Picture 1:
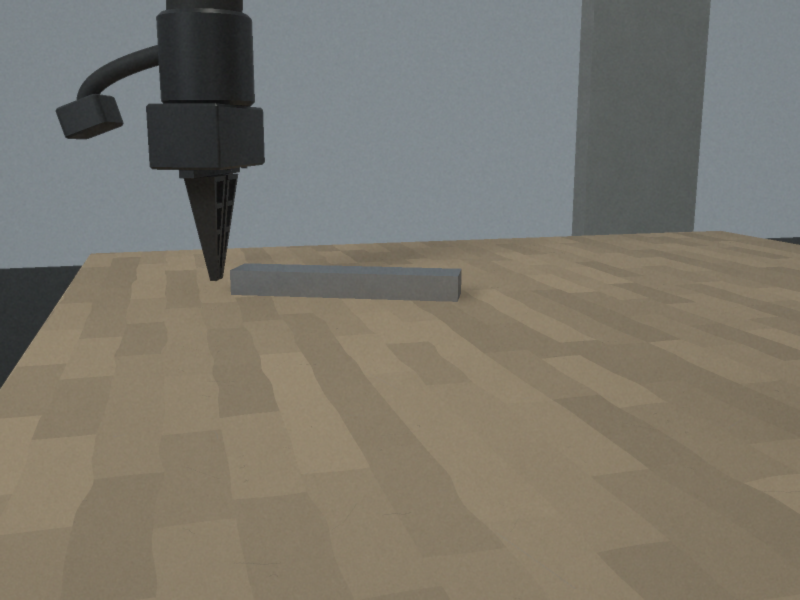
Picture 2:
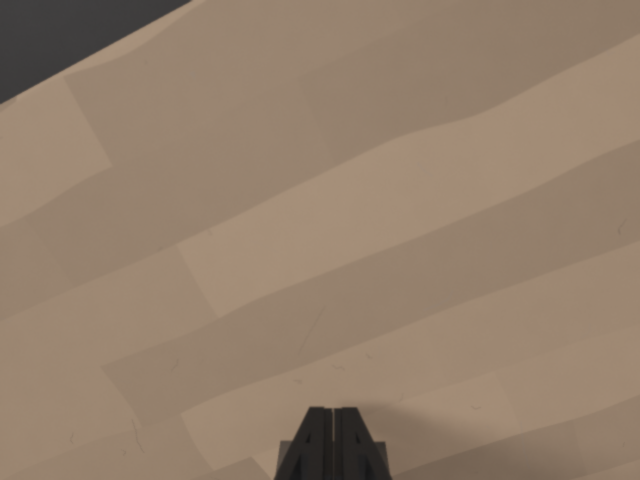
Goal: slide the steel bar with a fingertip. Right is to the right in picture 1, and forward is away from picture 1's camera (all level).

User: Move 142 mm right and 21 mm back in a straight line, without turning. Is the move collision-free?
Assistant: No
